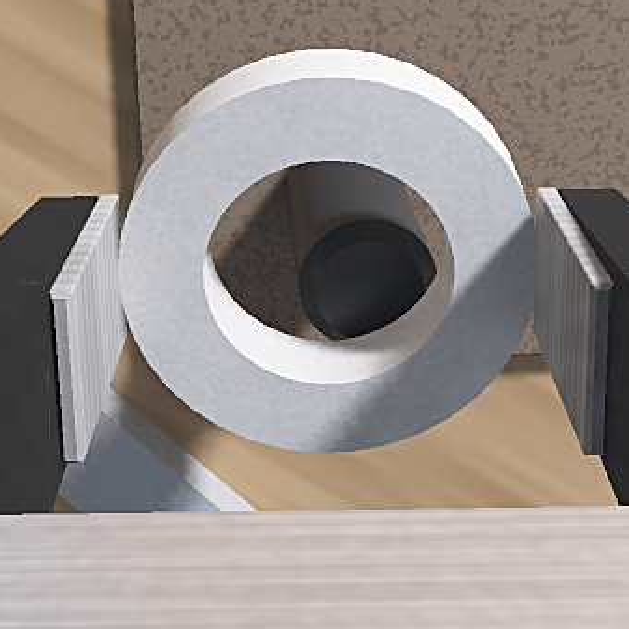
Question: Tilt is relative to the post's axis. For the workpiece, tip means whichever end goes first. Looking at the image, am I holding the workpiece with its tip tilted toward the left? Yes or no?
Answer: No
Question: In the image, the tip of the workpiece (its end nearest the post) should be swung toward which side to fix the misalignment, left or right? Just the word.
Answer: left
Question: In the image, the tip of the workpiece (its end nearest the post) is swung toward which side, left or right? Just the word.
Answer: right
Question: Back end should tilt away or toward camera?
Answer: toward
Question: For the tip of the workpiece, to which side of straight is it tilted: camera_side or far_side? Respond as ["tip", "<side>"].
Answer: ["tip", "camera_side"]
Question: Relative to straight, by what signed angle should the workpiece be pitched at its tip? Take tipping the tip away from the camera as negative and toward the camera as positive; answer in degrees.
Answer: -4°
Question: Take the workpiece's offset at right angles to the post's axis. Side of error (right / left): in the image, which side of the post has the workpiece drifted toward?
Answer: Left
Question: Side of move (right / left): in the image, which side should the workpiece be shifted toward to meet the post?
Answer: Right
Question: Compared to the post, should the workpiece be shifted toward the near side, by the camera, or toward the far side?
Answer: Toward the far side, 9 mm.
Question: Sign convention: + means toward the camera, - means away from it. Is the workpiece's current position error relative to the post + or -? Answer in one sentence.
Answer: The error is +.
